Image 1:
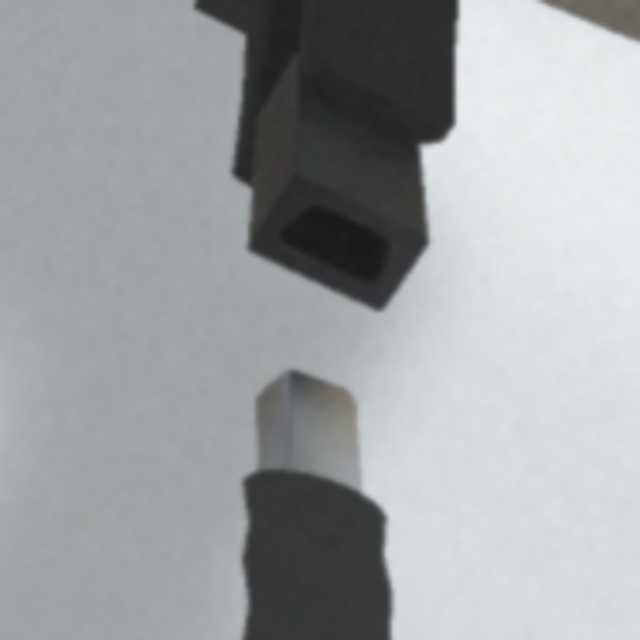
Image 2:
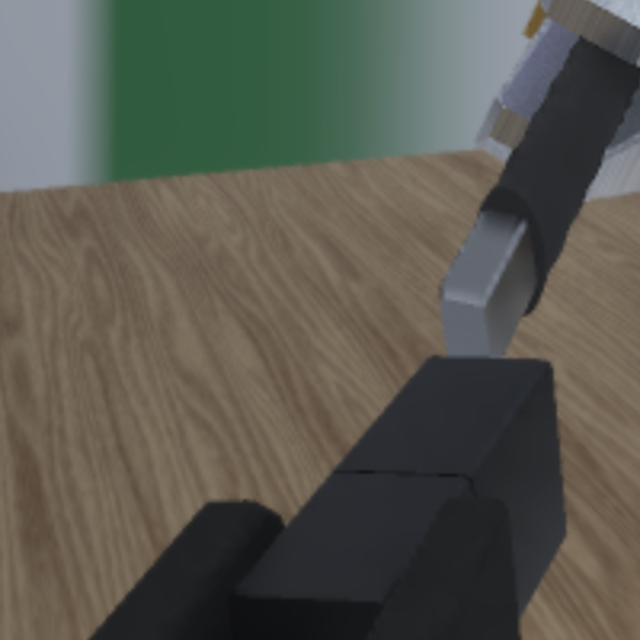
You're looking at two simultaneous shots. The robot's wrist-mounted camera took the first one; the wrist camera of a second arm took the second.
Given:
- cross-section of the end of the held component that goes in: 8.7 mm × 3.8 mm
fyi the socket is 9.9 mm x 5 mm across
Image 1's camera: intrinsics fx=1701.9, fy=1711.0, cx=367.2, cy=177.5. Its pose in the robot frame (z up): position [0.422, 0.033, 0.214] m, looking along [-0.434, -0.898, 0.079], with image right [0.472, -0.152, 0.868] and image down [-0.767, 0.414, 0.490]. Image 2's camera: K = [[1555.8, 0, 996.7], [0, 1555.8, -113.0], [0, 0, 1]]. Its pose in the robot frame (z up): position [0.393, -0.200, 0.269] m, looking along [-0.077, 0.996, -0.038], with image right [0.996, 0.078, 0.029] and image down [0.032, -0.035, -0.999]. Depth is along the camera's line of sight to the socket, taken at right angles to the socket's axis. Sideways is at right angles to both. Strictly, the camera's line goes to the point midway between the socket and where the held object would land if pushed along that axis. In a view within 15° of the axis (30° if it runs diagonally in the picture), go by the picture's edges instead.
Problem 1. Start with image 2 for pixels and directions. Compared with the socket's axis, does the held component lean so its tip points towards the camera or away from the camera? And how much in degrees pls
Away, 1 deg

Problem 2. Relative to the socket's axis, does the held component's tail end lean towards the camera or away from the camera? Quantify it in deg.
Towards, 1 deg

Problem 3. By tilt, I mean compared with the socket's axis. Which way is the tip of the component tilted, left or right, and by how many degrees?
Right, 8 degrees

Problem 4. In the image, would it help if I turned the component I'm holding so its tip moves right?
No
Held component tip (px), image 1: [311, 391]
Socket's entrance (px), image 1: [338, 244]
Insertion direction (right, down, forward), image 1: [-0.02, -0.50, 0.87]
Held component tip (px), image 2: [466, 339]
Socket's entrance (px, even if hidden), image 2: [496, 449]
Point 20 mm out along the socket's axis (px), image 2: [594, 306]
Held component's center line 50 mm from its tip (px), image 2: [609, 60]
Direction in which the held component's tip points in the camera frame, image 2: [0.02, 0.32, -0.95]
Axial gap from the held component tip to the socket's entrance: 12 mm
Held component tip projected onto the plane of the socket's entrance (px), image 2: [394, 428]
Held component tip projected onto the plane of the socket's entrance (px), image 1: [312, 310]
